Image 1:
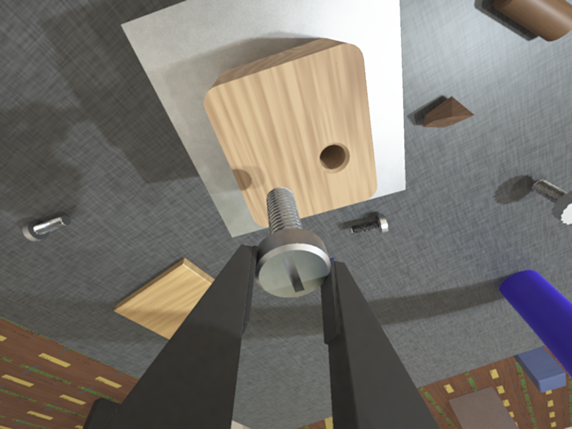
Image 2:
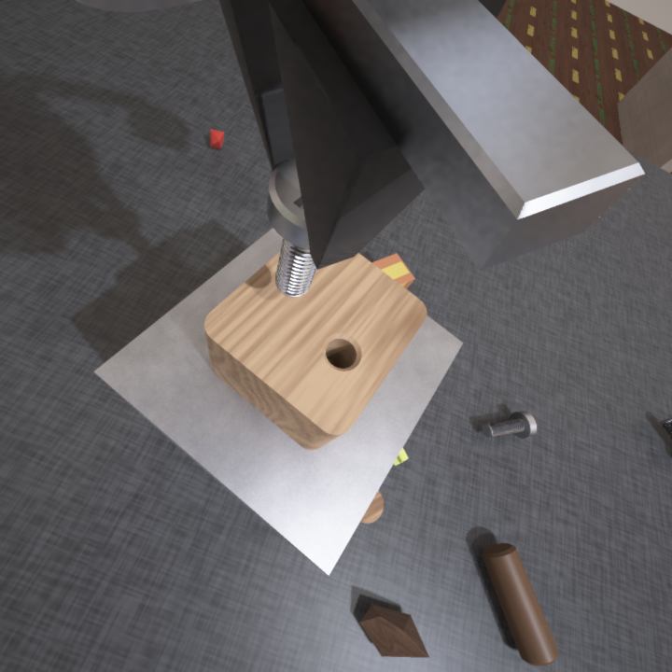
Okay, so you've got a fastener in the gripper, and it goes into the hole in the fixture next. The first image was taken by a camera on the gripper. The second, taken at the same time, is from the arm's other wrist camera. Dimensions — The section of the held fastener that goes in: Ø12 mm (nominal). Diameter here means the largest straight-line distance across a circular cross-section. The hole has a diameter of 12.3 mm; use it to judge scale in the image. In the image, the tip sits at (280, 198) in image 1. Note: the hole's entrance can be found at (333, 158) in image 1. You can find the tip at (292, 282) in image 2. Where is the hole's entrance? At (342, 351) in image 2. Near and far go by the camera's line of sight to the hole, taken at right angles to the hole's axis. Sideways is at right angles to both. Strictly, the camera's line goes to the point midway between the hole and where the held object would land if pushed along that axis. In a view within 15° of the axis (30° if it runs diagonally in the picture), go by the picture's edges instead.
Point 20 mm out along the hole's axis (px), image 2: (358, 329)
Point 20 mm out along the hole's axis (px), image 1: (344, 178)
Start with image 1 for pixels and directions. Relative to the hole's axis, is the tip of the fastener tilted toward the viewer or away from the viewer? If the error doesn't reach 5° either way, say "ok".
ok
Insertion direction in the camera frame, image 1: [-0.08, -0.57, 0.82]
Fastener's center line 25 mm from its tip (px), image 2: (305, 236)
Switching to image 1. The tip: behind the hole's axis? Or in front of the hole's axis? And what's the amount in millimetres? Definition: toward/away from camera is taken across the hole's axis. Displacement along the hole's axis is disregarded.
Behind, 0.2 mm
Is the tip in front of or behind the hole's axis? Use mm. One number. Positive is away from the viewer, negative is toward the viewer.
+0.2
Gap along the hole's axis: 19.2 mm
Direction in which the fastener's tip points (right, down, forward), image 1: [-0.11, -0.58, 0.80]
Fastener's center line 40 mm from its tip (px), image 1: (292, 270)
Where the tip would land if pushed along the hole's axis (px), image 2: (285, 309)
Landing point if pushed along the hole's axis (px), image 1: (277, 177)
